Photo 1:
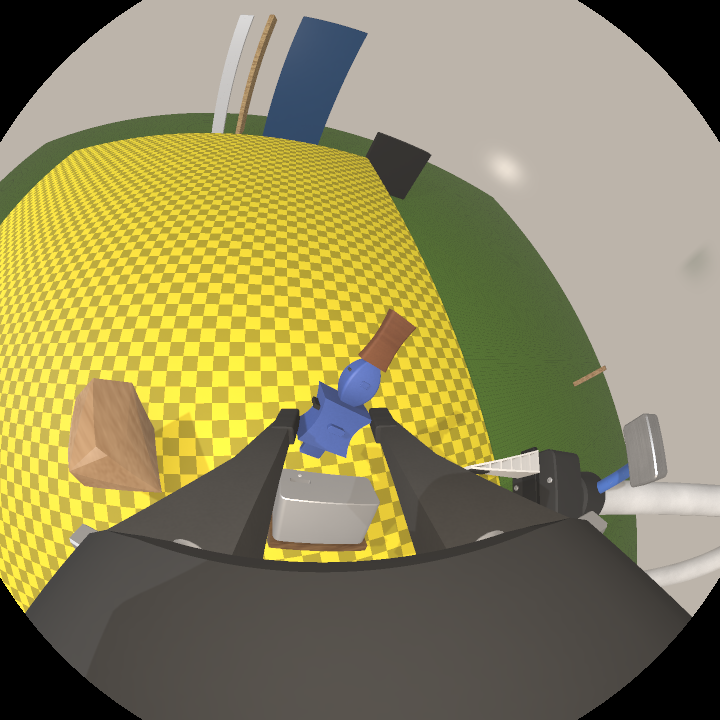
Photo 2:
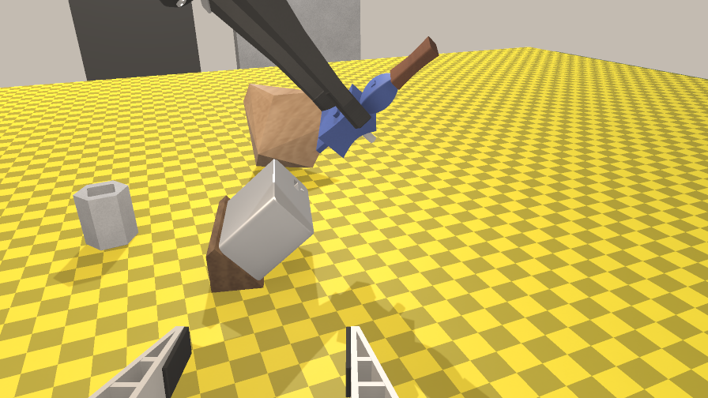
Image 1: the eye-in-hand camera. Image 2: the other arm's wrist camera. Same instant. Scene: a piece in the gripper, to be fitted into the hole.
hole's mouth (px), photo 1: (300, 480)
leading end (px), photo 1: (309, 453)
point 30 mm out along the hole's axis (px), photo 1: (311, 434)
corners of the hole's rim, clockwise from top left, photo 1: (289, 477), (310, 480), (310, 483), (290, 481)
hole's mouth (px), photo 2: (296, 184)
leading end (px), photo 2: (318, 146)
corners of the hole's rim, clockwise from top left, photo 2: (293, 178), (297, 182), (298, 191), (294, 187)
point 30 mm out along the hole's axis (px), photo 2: (338, 147)
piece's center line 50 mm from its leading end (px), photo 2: (390, 83)
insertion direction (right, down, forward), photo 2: [-0.74, 0.65, 0.16]
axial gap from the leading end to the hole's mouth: 23.2 mm
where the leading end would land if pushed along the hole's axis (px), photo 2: (286, 175)
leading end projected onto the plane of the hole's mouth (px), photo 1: (300, 489)
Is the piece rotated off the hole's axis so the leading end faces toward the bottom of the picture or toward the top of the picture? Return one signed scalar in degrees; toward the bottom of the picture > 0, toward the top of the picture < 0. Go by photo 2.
-1
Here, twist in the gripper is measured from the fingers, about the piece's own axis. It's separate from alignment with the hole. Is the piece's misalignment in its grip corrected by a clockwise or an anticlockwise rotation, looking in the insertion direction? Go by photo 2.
Clockwise
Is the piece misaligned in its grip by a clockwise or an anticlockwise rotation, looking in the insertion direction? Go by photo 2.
Anticlockwise
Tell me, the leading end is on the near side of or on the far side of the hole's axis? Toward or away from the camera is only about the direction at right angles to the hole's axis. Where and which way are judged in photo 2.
near side
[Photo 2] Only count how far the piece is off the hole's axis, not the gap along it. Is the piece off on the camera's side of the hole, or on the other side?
the camera's side
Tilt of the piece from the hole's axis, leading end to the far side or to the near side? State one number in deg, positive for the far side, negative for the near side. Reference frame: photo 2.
18
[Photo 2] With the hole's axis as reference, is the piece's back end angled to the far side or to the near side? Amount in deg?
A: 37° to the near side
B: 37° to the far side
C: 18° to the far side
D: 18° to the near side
D
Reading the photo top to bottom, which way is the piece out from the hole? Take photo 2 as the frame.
Toward the top
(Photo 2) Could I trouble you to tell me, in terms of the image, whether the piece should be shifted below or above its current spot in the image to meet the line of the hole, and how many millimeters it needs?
Below, 7.0 mm
